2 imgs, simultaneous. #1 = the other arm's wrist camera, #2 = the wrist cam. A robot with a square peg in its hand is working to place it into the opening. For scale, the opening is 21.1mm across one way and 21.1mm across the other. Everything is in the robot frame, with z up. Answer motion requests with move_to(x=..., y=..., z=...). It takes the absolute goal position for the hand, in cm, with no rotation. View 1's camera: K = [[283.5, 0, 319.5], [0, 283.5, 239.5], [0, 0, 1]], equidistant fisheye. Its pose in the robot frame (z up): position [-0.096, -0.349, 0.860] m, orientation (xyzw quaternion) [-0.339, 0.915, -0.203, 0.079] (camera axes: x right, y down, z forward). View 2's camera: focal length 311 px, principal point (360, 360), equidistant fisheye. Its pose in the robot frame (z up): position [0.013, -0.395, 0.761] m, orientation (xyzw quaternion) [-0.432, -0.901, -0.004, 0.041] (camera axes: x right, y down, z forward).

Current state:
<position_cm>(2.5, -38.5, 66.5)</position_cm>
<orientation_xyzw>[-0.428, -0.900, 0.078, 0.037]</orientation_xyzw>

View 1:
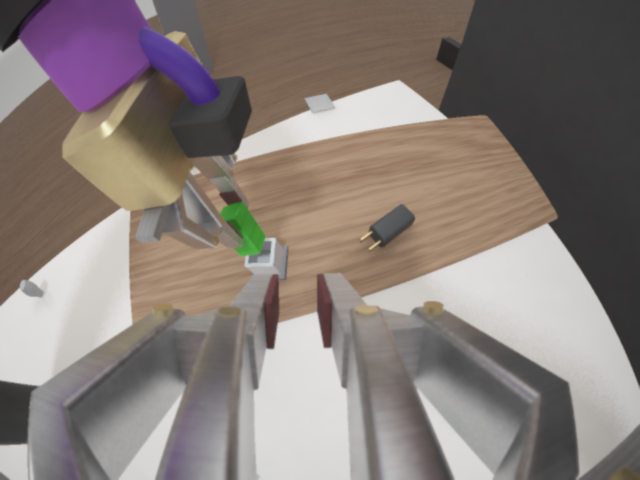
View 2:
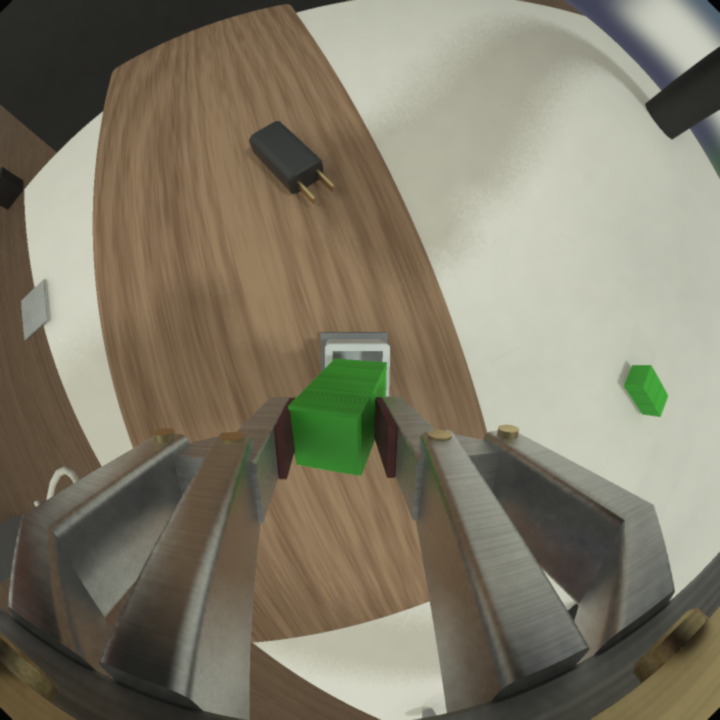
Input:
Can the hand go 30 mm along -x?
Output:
move_to(x=-0.5, y=-38.5, z=66.5)

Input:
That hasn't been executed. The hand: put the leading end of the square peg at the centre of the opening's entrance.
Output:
move_to(x=2.3, y=-38.7, z=65.3)
